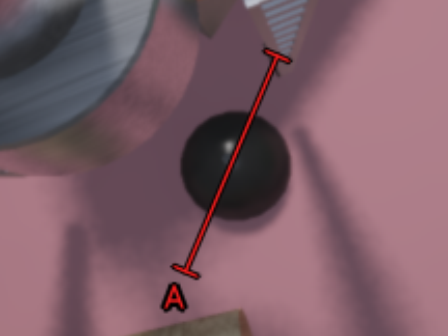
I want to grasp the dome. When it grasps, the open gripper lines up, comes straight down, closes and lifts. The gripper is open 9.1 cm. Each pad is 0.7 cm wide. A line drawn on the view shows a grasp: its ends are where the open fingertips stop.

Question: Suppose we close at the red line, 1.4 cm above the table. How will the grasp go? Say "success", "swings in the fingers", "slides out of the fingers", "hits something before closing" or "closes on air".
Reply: slides out of the fingers
